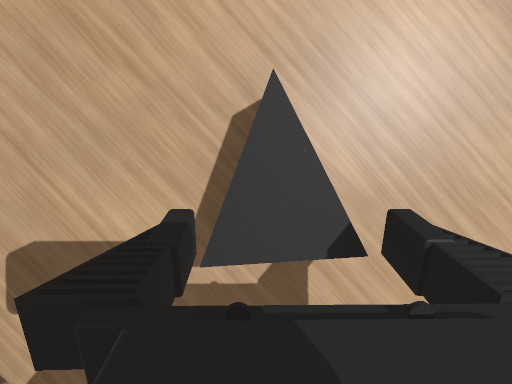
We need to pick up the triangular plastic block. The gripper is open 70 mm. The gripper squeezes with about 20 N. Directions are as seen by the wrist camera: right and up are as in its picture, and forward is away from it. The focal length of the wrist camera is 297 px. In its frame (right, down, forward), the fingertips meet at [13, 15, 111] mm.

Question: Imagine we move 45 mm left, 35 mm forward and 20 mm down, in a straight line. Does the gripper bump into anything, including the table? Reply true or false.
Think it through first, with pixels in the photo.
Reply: Path of the gripper's tip: [290, 232] to [189, 264]
Height above the table: 53 mm to 18 mm
After 19 mm, a finger hits the triangular plastic block at [336, 258].
Answer: true

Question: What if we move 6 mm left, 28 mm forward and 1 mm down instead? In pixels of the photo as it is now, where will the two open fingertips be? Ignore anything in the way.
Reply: [195, 225] and [345, 225]

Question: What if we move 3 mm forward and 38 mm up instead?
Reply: [197, 131] and [379, 131]

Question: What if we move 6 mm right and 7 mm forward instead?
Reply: [214, 230] and [390, 229]
